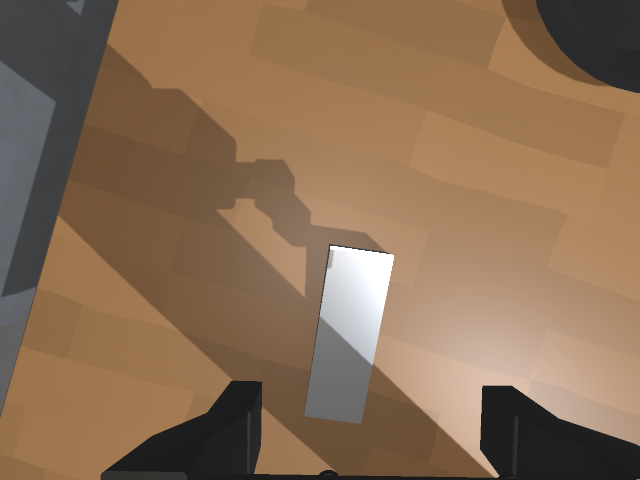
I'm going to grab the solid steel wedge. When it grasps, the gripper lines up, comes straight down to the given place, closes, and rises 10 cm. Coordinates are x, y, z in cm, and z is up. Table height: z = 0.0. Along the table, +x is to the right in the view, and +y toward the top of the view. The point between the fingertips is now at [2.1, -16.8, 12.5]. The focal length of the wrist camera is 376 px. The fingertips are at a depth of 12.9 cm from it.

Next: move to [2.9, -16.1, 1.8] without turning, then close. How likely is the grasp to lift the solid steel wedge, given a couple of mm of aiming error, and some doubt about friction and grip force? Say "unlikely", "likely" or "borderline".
borderline

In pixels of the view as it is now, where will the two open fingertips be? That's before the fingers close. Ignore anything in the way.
[298, 317] and [418, 319]

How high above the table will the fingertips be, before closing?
1.8 cm
